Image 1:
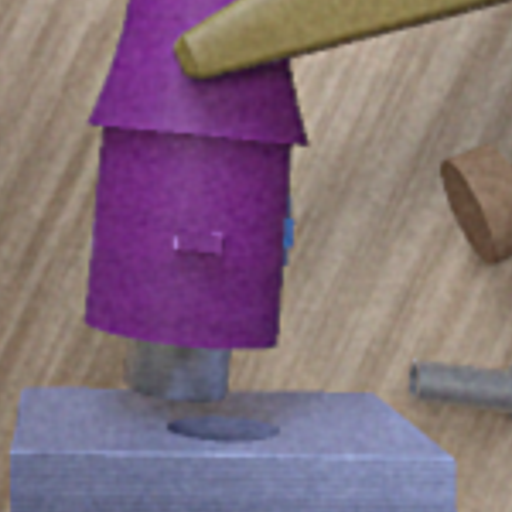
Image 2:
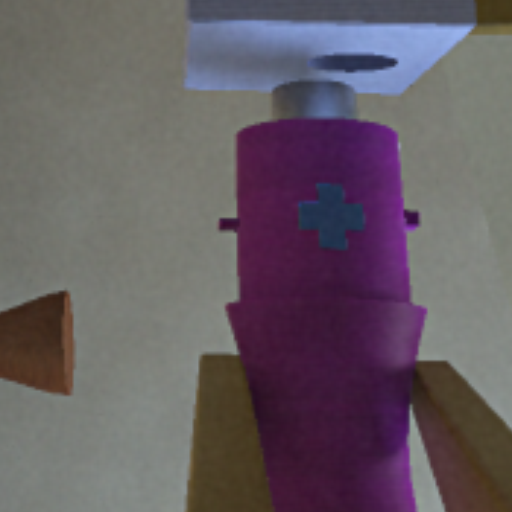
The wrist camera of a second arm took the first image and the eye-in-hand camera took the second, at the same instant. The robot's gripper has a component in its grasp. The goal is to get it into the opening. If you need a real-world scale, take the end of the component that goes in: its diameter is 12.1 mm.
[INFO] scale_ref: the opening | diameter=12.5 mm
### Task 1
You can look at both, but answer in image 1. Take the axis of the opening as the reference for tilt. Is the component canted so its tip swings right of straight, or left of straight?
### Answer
Left

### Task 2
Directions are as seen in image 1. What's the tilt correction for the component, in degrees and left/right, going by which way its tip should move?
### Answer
5° right

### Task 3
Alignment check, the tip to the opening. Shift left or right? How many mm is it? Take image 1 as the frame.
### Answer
right, 5 mm

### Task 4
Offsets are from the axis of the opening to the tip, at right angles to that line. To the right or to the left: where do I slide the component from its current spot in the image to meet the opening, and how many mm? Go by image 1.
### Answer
To the right, 5 mm

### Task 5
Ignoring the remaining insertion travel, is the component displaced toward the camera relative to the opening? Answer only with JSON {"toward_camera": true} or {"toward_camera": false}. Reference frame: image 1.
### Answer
{"toward_camera": false}

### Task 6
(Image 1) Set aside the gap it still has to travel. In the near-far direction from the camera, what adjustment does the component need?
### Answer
Move it nearer the camera.
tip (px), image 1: [175, 390]
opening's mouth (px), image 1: [223, 428]
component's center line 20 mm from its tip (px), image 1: [189, 215]
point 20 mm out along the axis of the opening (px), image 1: [221, 245]
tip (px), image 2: [313, 90]
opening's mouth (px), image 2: [352, 63]
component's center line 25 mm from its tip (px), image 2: [322, 273]
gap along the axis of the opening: 3 mm
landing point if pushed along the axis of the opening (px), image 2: [312, 69]
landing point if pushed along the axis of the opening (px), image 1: [175, 418]

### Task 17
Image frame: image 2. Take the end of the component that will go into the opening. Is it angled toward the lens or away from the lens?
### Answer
Away from the lens
